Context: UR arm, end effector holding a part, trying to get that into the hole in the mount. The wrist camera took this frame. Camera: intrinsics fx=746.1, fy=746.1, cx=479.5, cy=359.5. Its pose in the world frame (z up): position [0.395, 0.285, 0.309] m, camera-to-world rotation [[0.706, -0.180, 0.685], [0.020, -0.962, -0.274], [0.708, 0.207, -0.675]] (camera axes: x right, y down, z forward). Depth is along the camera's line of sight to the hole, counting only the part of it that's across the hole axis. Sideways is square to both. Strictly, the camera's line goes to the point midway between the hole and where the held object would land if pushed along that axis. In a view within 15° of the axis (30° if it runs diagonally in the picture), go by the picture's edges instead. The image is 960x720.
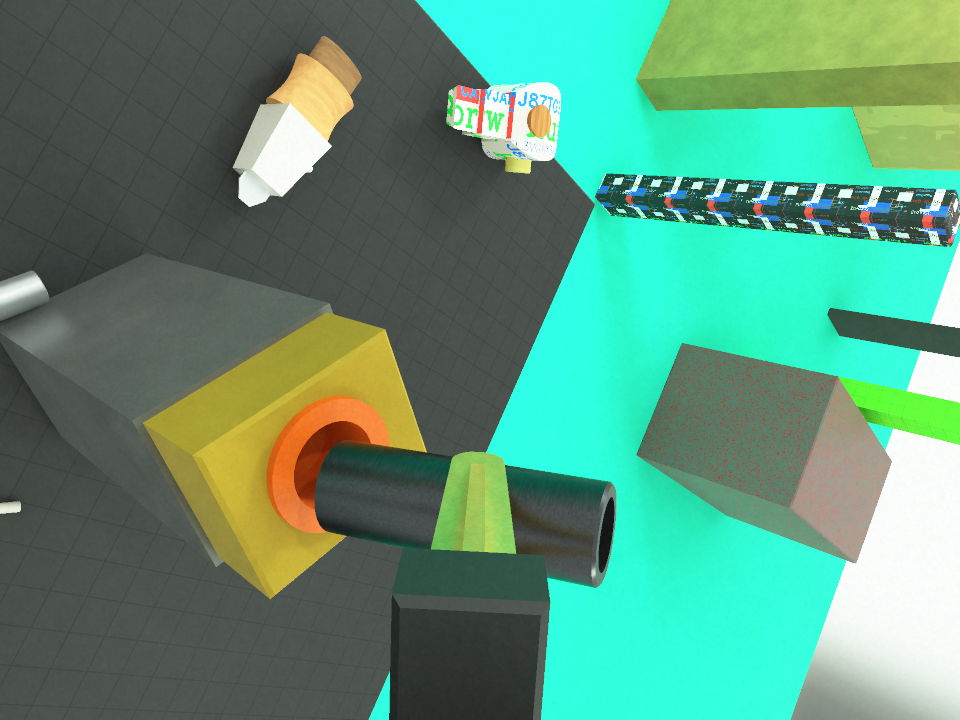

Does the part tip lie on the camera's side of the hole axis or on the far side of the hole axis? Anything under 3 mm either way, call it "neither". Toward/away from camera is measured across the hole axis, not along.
Camera's side

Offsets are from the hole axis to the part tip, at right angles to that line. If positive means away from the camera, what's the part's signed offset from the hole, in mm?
-4 mm

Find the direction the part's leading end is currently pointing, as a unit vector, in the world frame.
[-0.41, -0.02, -0.91]

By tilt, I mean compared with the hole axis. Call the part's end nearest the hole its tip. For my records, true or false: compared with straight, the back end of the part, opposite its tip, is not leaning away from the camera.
False

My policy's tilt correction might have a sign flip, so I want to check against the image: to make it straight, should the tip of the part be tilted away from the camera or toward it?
The tip should be tilted away from the camera.

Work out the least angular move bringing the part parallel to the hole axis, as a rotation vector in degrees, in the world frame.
[1, -24, 0]

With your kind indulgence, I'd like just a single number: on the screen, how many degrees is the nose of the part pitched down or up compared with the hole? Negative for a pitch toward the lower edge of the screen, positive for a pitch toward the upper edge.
-16°

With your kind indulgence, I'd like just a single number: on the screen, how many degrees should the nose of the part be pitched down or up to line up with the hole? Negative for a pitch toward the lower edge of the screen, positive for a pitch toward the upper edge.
+16°
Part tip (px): [340, 485]
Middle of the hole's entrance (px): [334, 466]
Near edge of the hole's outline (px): [302, 448]
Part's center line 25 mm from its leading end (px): [436, 503]
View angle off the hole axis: 40 degrees
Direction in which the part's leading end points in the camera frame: [-0.93, -0.10, 0.34]
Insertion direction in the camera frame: [-0.71, -0.21, 0.68]
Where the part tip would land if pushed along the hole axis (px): [315, 472]
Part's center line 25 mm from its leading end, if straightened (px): [407, 523]
